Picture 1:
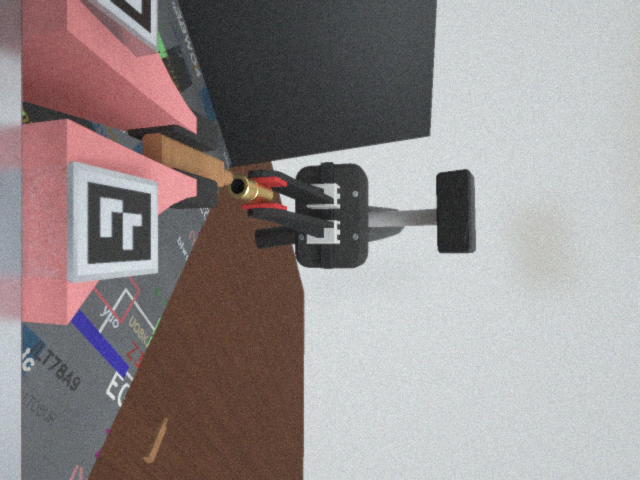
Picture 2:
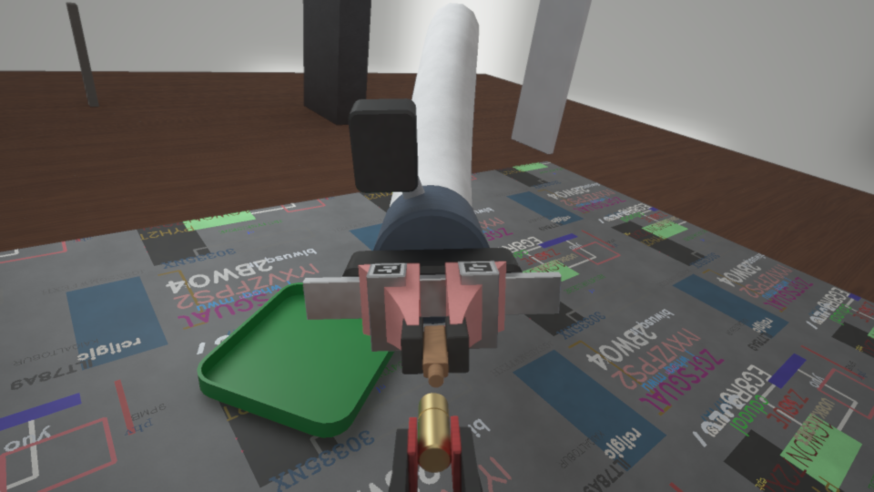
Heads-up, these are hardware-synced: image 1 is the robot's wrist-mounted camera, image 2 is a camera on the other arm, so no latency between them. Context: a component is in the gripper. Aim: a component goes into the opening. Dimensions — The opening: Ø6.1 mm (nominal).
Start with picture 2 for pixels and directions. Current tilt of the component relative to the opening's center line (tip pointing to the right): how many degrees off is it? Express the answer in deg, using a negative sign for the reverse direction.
0

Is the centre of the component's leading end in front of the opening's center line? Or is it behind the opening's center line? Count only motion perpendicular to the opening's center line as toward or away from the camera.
in front
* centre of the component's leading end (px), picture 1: [226, 177]
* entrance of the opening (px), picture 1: [237, 186]
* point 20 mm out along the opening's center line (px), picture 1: [207, 176]
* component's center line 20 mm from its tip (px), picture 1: [190, 165]
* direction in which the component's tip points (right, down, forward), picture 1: [0.26, 0.00, 0.97]
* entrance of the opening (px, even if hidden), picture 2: [433, 405]
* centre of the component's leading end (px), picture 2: [436, 381]
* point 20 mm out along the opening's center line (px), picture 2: [432, 370]
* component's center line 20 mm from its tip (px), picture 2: [435, 351]
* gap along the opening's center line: 10.7 mm
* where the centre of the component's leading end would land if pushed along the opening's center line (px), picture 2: [436, 400]
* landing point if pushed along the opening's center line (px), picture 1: [241, 183]
